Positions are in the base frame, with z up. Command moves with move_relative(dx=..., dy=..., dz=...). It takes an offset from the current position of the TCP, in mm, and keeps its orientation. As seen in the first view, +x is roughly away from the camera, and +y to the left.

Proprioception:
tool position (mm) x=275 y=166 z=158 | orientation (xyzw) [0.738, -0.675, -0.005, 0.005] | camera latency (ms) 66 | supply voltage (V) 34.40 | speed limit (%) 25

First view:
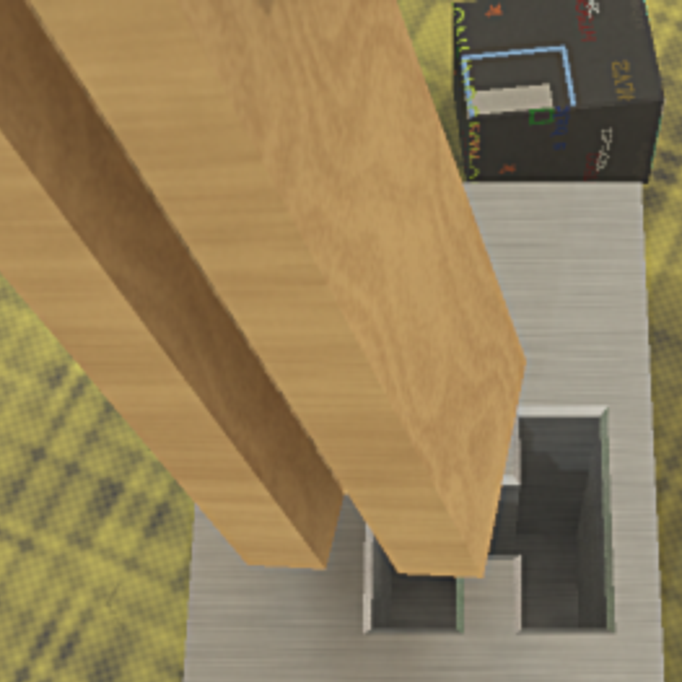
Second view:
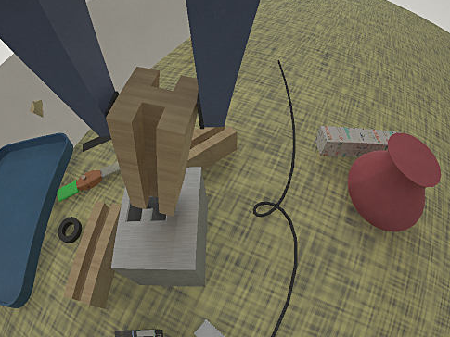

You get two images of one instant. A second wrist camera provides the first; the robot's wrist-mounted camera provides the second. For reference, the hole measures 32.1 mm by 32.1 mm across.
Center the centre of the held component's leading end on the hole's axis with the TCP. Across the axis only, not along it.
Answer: move_relative(dx=1, dy=-13, dz=0)
